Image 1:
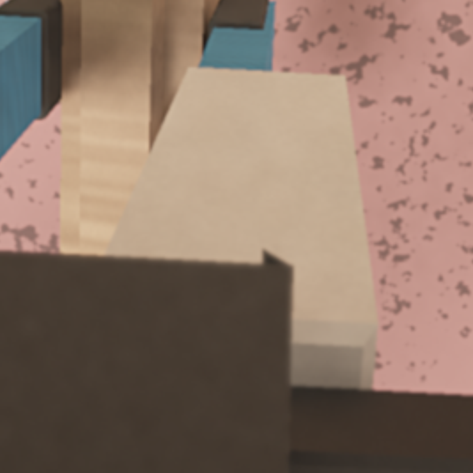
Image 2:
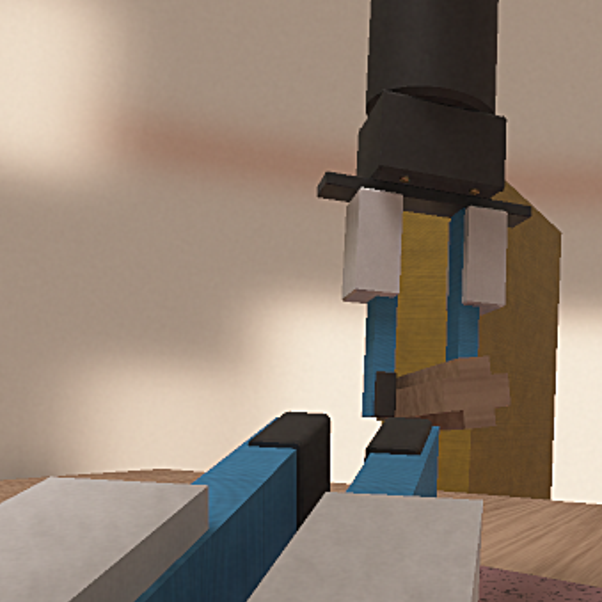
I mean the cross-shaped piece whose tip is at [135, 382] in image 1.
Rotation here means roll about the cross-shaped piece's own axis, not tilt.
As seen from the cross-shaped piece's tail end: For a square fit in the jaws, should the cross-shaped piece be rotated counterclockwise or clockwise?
Counterclockwise

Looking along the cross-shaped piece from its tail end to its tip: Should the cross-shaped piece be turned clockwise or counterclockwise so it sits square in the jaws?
Counterclockwise

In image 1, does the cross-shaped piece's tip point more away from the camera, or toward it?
Away
